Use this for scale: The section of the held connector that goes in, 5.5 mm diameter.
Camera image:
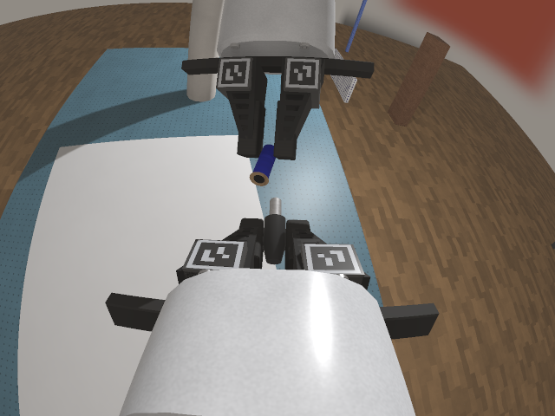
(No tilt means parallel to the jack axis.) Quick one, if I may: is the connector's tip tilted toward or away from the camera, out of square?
Toward
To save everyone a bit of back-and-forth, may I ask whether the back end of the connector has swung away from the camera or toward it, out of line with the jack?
Away
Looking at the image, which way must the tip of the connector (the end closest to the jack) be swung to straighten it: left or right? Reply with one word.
right
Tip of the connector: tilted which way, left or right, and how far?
13° to the left
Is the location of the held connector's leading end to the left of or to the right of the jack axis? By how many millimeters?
right, 10.8 mm
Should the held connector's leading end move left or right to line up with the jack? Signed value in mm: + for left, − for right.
10.8
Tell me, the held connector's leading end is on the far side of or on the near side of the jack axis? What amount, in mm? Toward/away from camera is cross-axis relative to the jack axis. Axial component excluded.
far side, 0.9 mm
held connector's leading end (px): [275, 199]
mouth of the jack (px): [259, 179]
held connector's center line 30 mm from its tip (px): [273, 258]
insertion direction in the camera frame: [0.23, -0.76, 0.61]
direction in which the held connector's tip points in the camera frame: [0.02, -0.84, 0.54]
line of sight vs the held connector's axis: 56 degrees
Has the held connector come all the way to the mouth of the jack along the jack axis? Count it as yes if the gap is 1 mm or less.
no
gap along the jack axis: 7.9 mm
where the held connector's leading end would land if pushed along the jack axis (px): [279, 187]
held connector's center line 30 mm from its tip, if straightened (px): [258, 253]
